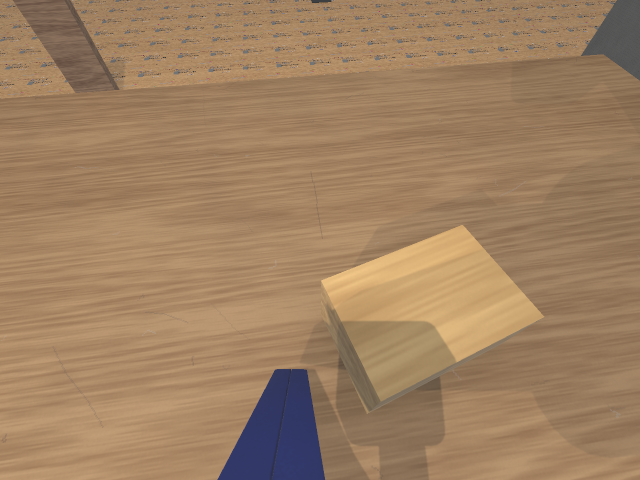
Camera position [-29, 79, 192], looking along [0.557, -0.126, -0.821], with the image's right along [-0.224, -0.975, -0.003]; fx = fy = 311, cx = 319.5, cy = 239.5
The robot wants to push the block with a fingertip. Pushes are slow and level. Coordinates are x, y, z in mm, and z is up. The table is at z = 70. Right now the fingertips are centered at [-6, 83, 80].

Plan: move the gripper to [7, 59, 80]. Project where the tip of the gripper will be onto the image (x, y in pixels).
[352, 325]

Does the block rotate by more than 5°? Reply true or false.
true
